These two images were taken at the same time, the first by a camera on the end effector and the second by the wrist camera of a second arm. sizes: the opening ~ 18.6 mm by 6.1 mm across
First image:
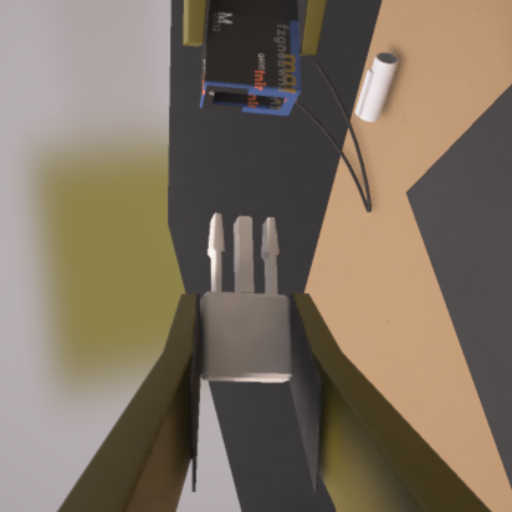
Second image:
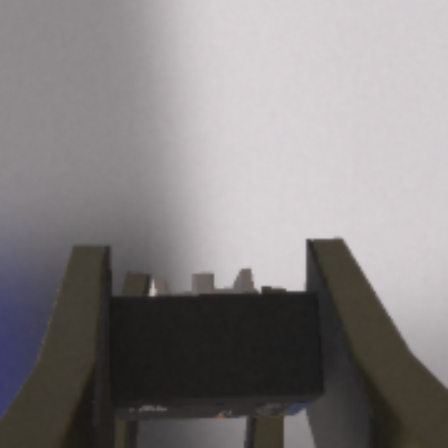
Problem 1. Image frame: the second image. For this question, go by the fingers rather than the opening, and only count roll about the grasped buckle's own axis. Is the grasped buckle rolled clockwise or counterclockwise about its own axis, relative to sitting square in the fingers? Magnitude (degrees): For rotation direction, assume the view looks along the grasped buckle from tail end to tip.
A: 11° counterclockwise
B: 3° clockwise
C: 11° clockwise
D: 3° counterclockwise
C
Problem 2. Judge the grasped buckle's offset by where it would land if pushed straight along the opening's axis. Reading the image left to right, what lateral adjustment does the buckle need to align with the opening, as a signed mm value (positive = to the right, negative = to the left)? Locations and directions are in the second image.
-1.0 mm
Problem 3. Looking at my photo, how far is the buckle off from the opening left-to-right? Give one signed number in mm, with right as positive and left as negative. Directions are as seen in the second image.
+1.0 mm
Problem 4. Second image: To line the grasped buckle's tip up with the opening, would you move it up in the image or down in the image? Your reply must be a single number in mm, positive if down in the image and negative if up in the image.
16.9
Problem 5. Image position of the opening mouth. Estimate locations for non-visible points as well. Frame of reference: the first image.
(249, 101)
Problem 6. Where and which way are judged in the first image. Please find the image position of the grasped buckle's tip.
(242, 219)
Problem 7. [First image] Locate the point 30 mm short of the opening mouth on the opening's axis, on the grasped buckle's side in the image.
(249, 209)
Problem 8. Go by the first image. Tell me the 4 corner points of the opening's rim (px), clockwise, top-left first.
(214, 91), (287, 97), (281, 110), (211, 104)
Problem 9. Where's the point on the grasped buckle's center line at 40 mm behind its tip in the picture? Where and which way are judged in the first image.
(246, 372)
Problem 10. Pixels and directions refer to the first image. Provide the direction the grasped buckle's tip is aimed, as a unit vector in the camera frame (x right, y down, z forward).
[0.00, -0.92, 0.39]
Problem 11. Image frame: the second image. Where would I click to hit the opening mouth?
(205, 375)
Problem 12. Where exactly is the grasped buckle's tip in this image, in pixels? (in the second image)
(204, 288)
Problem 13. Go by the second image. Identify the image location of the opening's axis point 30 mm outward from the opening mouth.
(198, 395)
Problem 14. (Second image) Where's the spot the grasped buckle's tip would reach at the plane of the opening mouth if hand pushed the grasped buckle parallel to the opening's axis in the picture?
(210, 256)
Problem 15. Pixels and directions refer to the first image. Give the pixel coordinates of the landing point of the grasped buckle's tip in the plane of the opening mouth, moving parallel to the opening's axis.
(243, 133)
